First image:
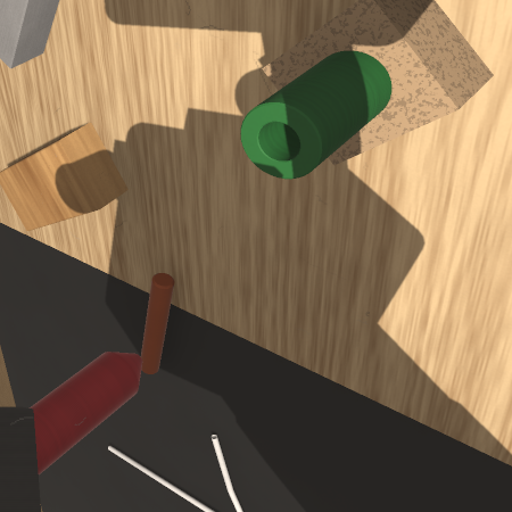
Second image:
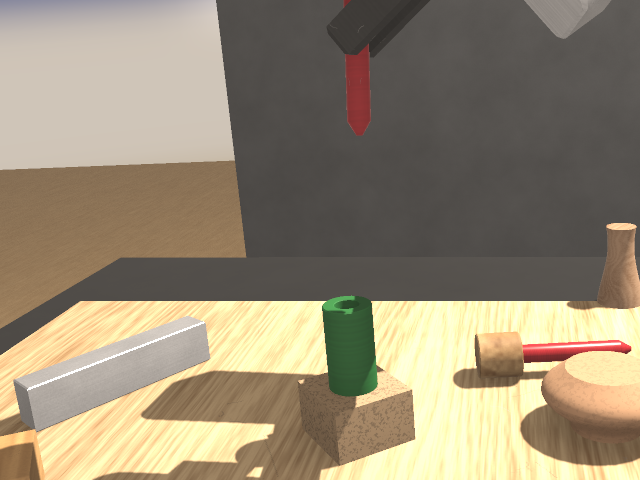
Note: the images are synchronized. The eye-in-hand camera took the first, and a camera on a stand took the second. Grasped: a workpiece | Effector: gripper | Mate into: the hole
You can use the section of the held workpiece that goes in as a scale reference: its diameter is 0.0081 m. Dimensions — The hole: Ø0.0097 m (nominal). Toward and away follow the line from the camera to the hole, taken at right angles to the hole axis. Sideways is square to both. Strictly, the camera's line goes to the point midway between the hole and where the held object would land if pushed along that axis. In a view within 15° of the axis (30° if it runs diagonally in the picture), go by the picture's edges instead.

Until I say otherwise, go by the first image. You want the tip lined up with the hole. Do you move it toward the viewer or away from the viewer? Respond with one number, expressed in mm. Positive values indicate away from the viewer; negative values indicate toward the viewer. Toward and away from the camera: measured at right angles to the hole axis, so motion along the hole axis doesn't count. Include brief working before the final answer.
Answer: The first image: tip at (137, 359), hole at (278, 142)
The second image: tip at (359, 135), hole at (346, 304)
Let g be the gap along the axis, d the offset away from the first image's camera, and s the offset downward in the first image
s ≈ 14.2 mm
In the first image it looks 38.9 mm out along the axis: 0.62 g + 0.78 d - 0.06 s = 38.9
In the second image it looks 56.6 mm out along the axis: 0.94 g - 0.22 d - 0.27 s = 56.6
Solving: g = 64.3 mm, d = -0.1 mm
Final answer: 0.1

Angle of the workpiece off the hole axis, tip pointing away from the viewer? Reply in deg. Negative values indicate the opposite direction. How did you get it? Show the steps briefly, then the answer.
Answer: Tip at (137, 359)
20 mm back along its center line: (53, 425)
If it were straight, that would be at (53, 435)
The difference has a component of 5.0 px toward the viewer
At about 2.27 px/mm, that's 5.0 / 2.27 = 2.2 mm
Its rear end leans asin(2.2 / 20) = 6° that way, so its tip points away from the viewer
Final answer: 6

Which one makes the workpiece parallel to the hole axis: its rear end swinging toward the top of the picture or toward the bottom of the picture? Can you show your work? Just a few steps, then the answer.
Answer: Tip at (137, 359)
20 mm back along its center line: (53, 425)
If it were straight, that would be at (53, 435)
The difference has a component of 8.3 px toward the top of the picture
At about 6.98 px/mm, that's 8.3 / 6.98 = 1.2 mm
Its rear end leans asin(1.2 / 20) = 3° that way, so its tip points toward the bottom of the picture
Final answer: Down
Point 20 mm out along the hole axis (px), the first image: (227, 181)
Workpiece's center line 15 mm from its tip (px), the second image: (358, 90)
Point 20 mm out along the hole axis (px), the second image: (342, 253)
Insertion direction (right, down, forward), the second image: [0.09, 0.96, 0.27]
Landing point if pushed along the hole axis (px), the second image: (372, 312)
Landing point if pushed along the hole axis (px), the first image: (327, 187)
